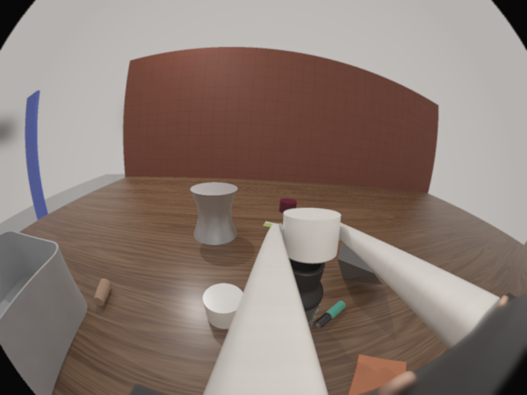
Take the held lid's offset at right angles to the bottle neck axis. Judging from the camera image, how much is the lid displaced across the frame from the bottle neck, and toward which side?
3.0 mm toward the right
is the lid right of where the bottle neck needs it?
yes
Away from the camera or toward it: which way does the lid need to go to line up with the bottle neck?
away
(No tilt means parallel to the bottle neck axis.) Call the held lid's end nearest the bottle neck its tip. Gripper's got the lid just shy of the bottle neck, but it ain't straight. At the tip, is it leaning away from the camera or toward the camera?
Toward
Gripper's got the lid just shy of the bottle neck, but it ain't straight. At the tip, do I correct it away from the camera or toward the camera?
Away
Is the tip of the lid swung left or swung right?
It's swung right.
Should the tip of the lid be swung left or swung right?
It should be swung left.
